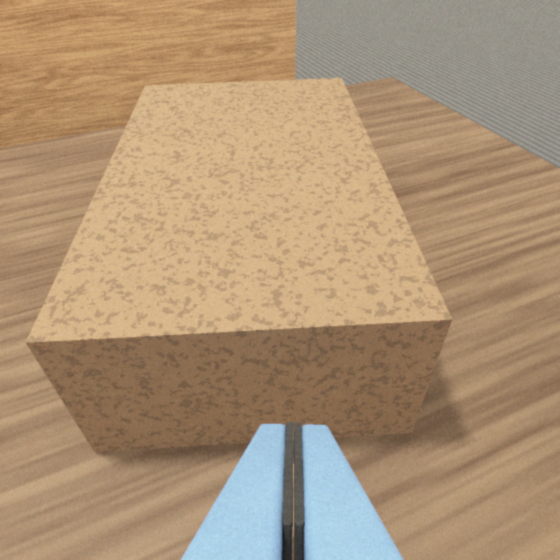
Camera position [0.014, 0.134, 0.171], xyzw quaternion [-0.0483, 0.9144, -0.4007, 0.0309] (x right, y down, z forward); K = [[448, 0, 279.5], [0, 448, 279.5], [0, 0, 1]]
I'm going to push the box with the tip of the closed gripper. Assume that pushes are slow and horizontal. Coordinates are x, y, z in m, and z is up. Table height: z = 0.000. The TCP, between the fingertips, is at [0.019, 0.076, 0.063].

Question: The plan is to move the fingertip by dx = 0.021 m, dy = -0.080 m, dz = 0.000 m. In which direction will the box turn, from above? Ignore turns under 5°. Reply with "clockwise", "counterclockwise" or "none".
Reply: none

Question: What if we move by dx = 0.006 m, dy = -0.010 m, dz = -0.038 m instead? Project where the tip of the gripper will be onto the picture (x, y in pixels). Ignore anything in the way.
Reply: [278, 463]

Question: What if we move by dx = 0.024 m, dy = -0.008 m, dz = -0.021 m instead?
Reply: [217, 438]

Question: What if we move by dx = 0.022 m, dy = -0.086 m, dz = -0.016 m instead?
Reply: [259, 262]

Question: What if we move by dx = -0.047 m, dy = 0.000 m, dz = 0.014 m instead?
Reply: [502, 425]

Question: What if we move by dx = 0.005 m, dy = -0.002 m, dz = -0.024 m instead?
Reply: [275, 468]
